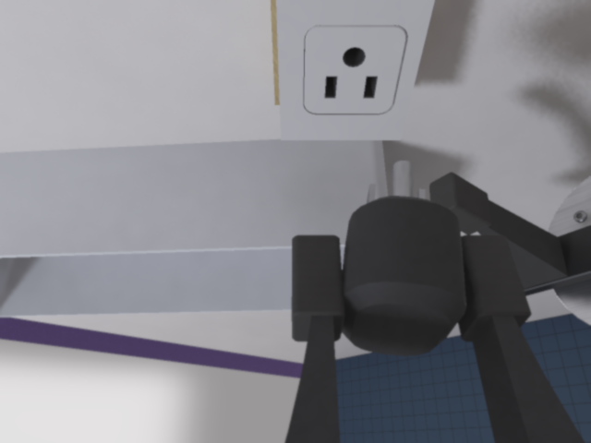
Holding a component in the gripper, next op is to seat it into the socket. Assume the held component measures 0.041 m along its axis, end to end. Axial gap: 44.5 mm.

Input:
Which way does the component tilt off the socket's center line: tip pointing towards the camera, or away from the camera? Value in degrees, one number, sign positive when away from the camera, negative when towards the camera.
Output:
-0.9
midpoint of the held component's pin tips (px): [398, 180]
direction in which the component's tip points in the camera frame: [0.13, -0.82, 0.56]

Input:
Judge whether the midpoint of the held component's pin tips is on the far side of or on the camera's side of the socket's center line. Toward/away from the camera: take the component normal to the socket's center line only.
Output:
far side
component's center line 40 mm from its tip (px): [396, 328]
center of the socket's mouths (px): [352, 73]
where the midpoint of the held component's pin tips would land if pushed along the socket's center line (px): [379, 74]
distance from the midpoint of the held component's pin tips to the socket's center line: 8.7 mm
